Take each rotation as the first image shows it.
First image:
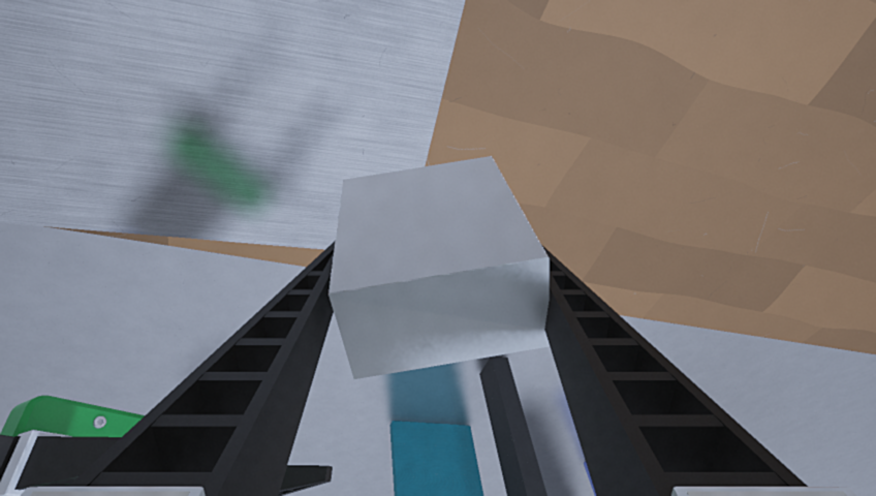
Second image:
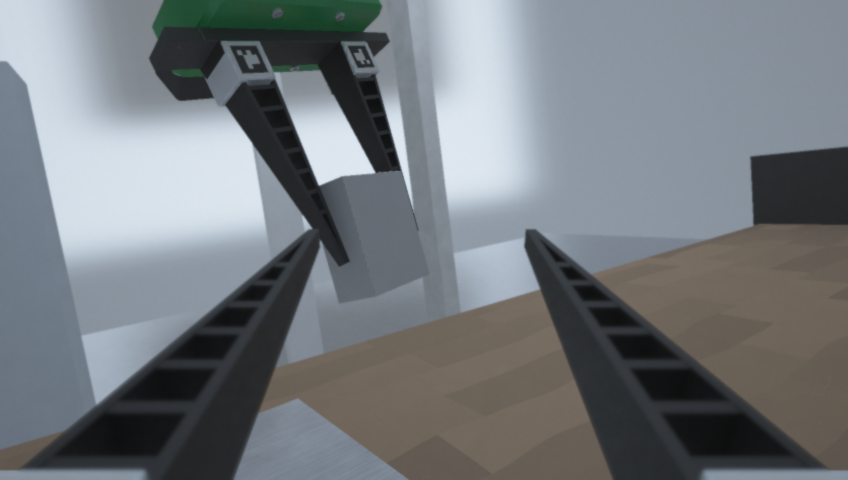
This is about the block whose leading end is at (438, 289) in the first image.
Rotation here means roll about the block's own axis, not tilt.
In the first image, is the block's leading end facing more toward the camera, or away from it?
Away

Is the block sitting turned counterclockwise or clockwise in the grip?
Counterclockwise
